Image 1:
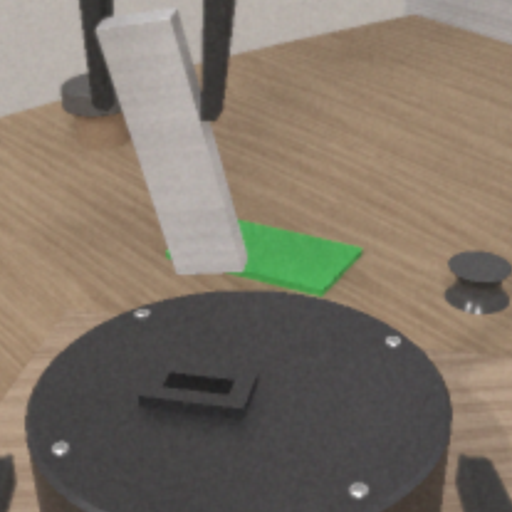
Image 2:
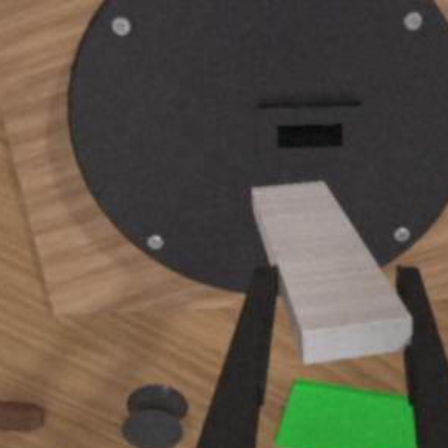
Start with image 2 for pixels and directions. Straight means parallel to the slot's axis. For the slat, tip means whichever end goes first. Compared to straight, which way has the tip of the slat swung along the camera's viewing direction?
Away from the camera
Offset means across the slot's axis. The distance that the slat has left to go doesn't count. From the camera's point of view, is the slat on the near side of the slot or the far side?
The near side.
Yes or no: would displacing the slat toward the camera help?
No
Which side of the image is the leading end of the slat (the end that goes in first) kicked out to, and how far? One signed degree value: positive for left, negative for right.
9°
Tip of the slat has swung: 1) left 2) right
1
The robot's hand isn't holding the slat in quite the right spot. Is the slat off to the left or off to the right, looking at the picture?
It's off to the left.
